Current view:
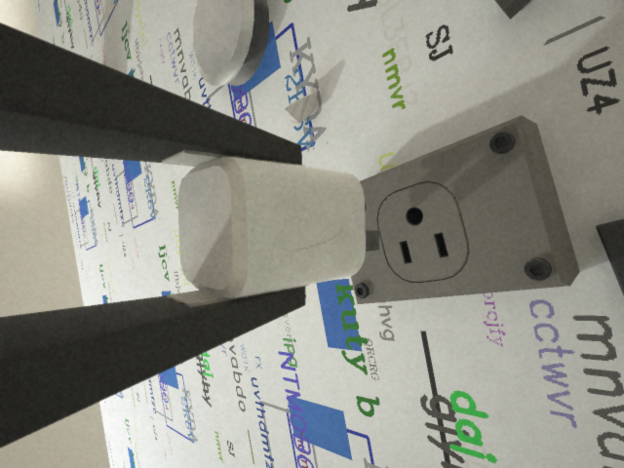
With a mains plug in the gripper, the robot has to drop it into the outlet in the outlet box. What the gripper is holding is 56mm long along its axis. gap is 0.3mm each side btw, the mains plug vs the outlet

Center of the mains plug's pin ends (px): (361, 224)
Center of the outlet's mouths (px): (418, 233)
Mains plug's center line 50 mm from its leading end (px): (224, 227)
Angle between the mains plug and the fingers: 0 degrees
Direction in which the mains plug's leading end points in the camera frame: [0.74, -0.04, 0.68]
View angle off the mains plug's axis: 39 degrees
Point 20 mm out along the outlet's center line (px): (386, 241)
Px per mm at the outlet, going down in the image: 3.1
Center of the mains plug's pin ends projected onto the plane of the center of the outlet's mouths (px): (381, 221)
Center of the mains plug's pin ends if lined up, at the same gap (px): (400, 237)

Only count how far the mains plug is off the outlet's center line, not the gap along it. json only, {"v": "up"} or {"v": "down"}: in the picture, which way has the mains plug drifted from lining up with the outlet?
{"v": "up"}

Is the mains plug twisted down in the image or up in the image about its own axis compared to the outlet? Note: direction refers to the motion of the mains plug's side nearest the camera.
Down

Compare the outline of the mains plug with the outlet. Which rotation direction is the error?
Clockwise

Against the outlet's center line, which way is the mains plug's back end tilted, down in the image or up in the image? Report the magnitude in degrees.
Up, 5 degrees

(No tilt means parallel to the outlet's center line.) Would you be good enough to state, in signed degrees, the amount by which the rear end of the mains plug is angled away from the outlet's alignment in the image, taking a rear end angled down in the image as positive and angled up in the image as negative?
-5°

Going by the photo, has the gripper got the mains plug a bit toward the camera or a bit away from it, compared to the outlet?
A bit away from the camera, 13.2 mm.

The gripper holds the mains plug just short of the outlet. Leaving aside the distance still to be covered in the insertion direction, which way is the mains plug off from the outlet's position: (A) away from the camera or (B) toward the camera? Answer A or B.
A

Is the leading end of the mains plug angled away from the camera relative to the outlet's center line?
No

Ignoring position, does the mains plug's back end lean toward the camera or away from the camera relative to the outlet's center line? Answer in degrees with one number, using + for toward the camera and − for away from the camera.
-3
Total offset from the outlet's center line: 14.8 mm
